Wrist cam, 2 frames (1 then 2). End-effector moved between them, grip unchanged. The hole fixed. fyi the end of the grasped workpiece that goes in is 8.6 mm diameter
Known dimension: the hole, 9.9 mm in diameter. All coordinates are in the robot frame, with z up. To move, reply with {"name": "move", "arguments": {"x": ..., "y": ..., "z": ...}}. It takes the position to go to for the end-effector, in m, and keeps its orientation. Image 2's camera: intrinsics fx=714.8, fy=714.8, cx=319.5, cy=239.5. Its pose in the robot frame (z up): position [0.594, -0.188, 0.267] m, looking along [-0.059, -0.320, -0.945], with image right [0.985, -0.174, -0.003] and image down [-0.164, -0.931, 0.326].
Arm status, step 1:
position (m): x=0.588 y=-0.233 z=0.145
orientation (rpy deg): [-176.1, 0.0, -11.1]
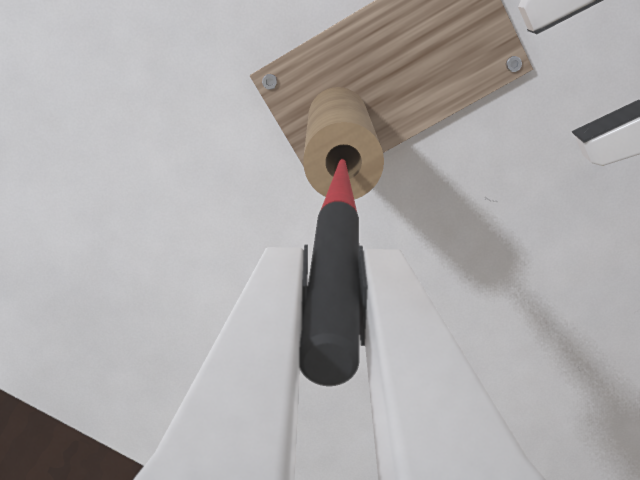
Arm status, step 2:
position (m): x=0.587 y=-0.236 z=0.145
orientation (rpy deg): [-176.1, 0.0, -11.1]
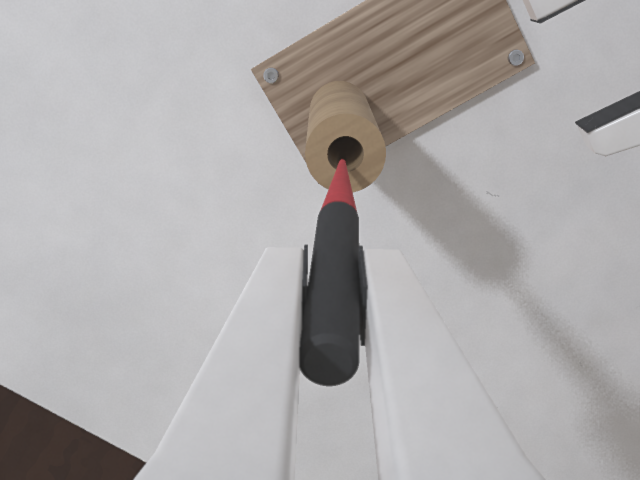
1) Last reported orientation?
[-176.1, 0.0, -11.1]
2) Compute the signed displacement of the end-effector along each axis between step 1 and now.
x=-0.001 y=-0.003 z=0.000
